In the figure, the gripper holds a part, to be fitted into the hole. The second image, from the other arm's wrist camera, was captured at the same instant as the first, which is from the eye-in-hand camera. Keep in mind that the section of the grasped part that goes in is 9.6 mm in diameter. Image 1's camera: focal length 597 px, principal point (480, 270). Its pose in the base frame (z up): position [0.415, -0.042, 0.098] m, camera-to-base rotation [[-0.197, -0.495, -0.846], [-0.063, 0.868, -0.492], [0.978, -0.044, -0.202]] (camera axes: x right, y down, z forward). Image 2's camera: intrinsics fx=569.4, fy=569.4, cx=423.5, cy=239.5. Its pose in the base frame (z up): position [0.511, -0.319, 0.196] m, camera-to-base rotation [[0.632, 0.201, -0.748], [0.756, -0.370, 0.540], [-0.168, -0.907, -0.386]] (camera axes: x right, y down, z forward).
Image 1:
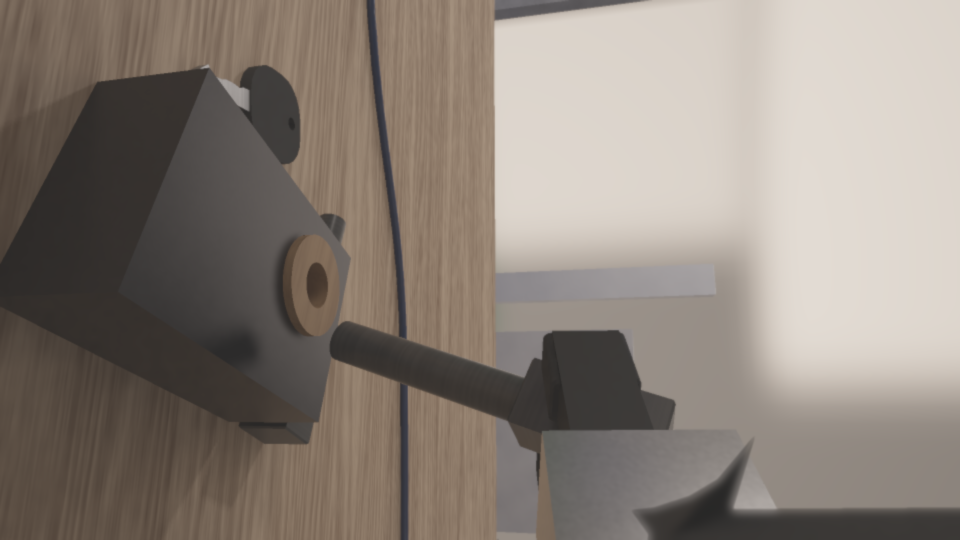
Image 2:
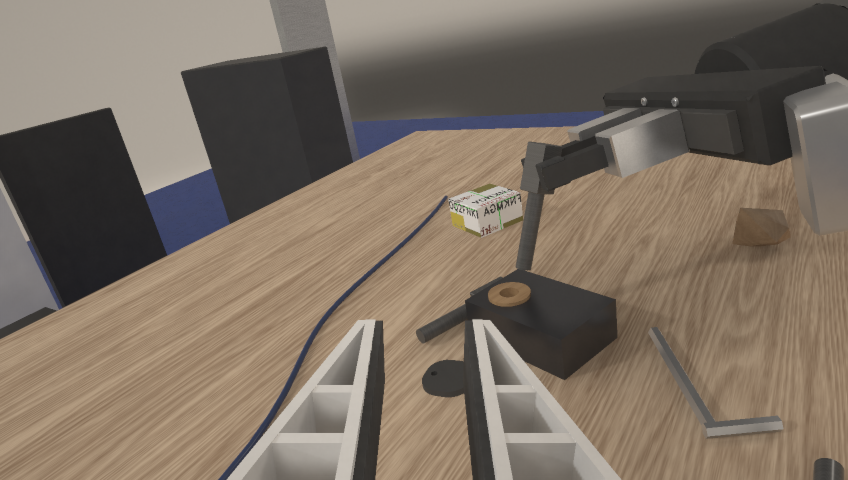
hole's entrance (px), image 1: (317, 285)
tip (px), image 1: (342, 340)
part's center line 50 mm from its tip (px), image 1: (539, 407)
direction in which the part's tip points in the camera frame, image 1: [-0.89, -0.22, 0.40]
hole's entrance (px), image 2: (509, 292)
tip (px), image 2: (523, 268)
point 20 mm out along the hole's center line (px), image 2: (505, 262)
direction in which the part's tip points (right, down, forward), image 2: [-0.13, 0.97, 0.22]
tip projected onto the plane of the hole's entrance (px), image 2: (524, 281)
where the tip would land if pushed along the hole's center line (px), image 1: (306, 341)

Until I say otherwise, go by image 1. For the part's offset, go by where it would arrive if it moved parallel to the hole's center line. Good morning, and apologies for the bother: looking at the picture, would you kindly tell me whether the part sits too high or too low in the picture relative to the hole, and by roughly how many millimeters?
Too low, by 13.6 mm

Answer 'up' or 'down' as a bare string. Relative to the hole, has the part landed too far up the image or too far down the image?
down

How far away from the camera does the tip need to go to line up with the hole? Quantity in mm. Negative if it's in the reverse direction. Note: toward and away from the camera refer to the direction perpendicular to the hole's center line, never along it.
6.1

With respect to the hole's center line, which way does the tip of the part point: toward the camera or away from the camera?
away

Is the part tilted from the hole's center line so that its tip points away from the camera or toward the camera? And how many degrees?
away, 12.0 degrees

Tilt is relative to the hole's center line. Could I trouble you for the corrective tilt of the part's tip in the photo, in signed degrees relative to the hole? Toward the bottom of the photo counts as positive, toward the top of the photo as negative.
+15.9°

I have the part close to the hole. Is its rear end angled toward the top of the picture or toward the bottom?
Bottom
